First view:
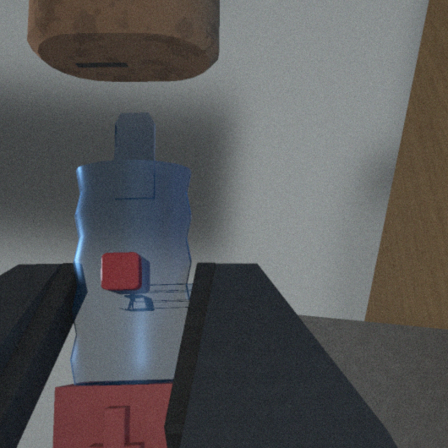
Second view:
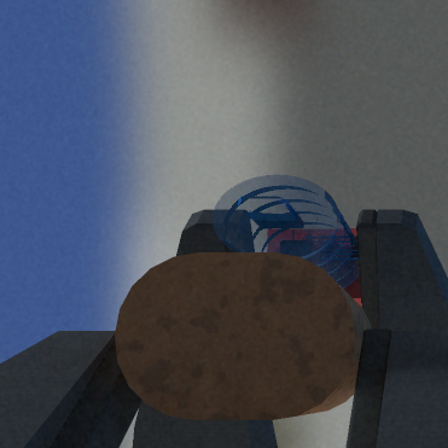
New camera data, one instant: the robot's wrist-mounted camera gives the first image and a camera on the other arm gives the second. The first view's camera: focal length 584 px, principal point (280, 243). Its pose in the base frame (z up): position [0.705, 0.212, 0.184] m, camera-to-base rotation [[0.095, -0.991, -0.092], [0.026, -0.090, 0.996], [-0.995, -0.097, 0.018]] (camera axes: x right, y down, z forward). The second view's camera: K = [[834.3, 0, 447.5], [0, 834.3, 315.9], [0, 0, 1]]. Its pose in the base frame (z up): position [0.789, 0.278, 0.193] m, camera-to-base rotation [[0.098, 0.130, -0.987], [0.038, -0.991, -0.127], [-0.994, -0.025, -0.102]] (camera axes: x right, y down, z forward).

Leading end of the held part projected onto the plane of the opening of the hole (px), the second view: (257, 198)

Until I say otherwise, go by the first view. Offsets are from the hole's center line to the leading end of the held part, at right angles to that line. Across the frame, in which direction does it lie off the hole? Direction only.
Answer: right

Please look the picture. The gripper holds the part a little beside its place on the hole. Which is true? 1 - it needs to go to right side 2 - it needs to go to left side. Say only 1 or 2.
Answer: 2
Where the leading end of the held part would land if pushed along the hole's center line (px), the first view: (135, 111)

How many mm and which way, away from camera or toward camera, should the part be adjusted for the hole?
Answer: 11.8 mm toward the camera.

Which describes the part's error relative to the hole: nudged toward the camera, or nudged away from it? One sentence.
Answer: It's nudged away from the camera.
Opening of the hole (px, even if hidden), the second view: (253, 334)
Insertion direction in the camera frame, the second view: [0.00, -0.09, -1.00]
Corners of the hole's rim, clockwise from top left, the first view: (74, 62), (126, 62), (129, 67), (78, 67)
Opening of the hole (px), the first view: (102, 65)
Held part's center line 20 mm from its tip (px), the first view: (132, 291)
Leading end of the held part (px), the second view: (258, 198)
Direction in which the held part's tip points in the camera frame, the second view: [-0.02, -0.14, -0.99]
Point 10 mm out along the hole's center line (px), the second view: (276, 341)

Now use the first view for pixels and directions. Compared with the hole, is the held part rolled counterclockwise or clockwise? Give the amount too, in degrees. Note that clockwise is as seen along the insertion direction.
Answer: 0 deg

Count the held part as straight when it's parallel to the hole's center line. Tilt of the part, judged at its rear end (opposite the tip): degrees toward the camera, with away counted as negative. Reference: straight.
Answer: 3°
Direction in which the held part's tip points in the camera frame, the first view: [-0.03, -0.98, 0.17]
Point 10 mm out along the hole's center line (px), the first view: (98, 171)

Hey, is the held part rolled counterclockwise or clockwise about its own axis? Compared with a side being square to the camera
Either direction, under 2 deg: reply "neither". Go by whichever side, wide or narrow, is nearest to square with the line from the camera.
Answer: Counterclockwise
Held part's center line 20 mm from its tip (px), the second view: (301, 246)
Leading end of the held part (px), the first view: (135, 113)

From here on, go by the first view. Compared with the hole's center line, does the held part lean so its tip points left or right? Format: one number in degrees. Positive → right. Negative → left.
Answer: 0

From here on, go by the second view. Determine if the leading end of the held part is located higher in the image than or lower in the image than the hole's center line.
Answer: Higher
